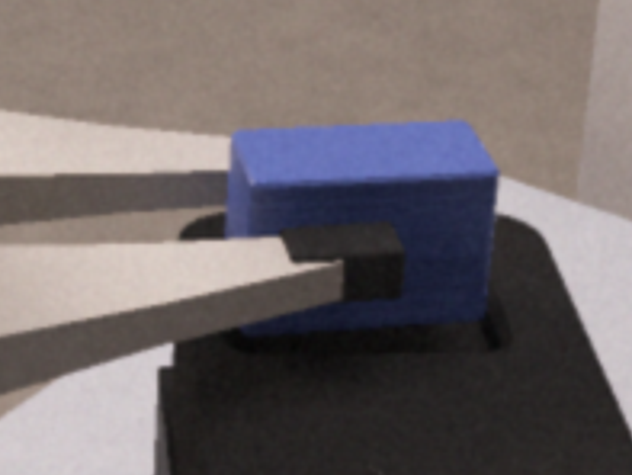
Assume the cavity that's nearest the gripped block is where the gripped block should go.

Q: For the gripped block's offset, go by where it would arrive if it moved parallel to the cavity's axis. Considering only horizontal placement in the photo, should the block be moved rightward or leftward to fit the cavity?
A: It should be moved rightward.

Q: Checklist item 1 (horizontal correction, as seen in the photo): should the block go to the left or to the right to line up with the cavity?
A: Right

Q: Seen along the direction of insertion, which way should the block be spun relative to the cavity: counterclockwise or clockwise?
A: It should be spun clockwise.

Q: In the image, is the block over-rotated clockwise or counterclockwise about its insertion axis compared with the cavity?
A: counterclockwise

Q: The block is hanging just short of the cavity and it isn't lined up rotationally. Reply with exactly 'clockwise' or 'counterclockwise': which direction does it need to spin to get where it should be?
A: clockwise
